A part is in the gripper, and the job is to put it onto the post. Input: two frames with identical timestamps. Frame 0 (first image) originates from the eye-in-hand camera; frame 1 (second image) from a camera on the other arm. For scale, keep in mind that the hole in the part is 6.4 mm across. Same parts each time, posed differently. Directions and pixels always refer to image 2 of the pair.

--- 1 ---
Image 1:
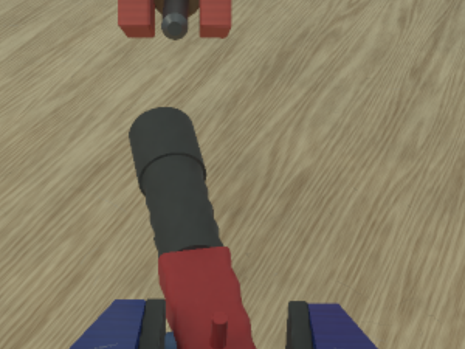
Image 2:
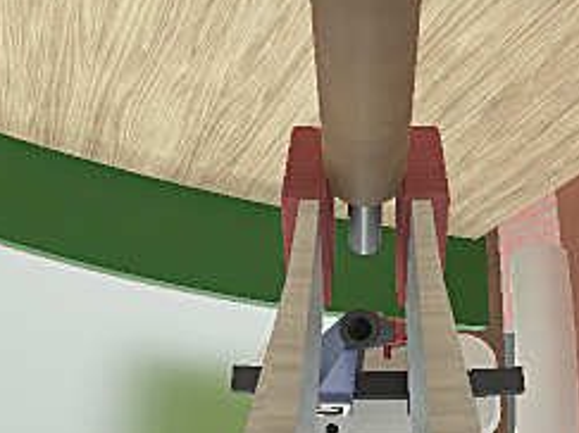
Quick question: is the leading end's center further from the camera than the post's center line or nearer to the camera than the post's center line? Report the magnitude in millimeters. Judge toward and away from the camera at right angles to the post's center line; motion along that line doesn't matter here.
0 mm

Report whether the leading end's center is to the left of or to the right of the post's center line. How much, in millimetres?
Left, 1 mm

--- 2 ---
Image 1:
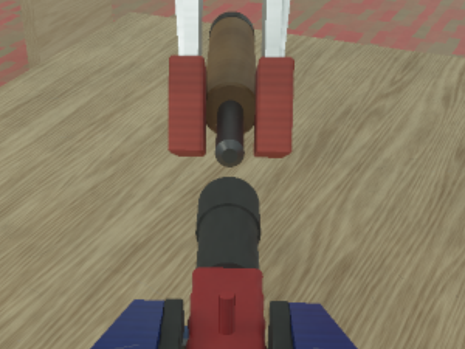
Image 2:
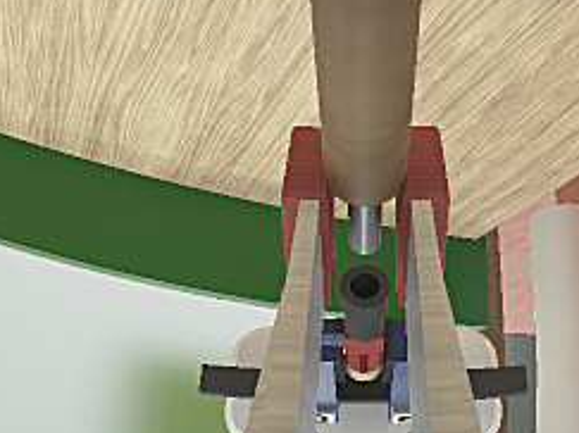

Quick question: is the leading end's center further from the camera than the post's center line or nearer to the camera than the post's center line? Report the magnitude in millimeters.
0 mm

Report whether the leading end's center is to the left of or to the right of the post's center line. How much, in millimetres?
0 mm

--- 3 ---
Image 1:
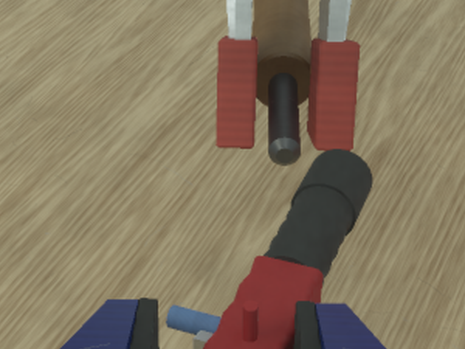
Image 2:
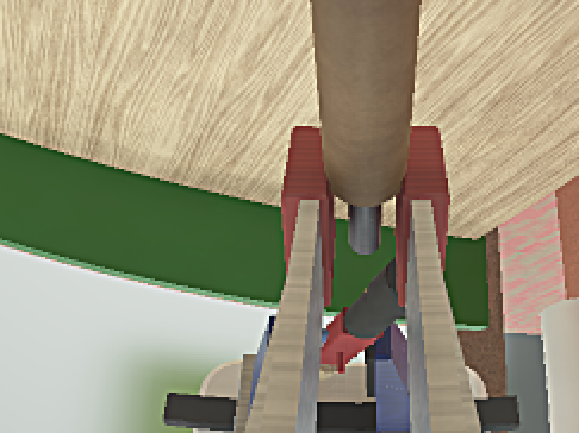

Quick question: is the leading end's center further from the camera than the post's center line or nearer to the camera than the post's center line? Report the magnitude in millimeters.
Nearer, 2 mm

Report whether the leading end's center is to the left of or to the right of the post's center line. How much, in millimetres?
Right, 9 mm

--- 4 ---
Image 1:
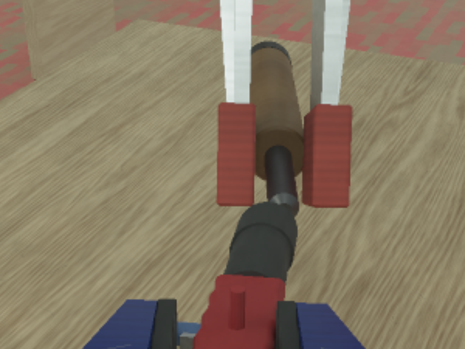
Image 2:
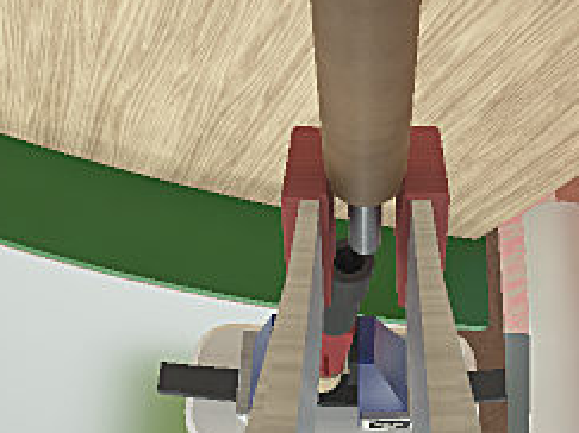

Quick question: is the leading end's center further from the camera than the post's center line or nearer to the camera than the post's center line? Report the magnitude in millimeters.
0 mm

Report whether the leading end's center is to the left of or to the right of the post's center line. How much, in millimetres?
Left, 3 mm

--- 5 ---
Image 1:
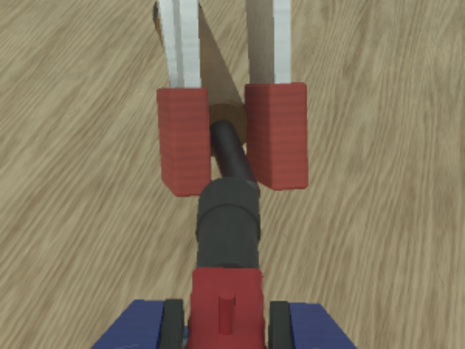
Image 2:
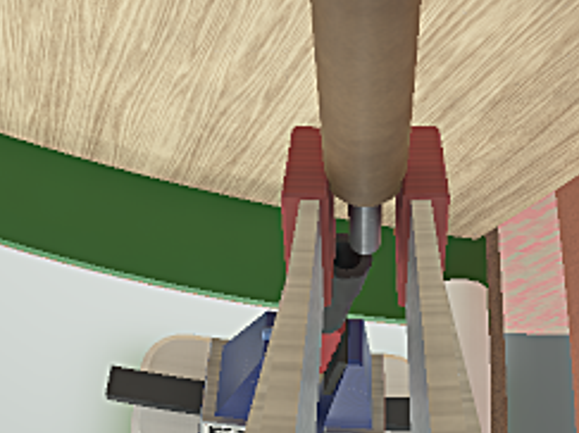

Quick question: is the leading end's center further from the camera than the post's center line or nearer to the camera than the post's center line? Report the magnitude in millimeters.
Nearer, 1 mm

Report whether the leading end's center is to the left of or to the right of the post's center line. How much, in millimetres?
Left, 4 mm
